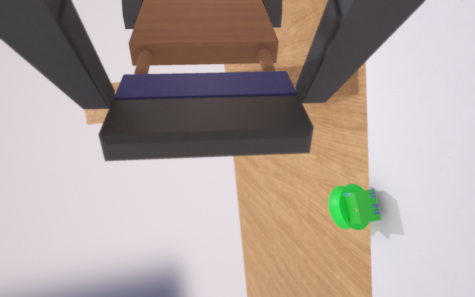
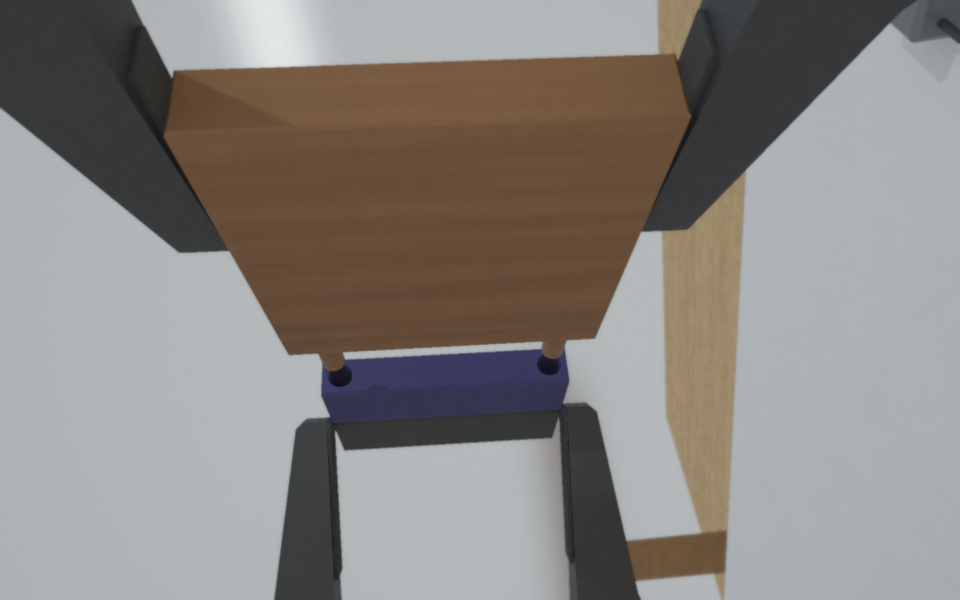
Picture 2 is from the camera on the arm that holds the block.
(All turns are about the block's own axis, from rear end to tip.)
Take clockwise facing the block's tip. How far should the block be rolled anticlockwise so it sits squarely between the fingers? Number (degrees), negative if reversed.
0

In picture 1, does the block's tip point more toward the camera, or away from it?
toward
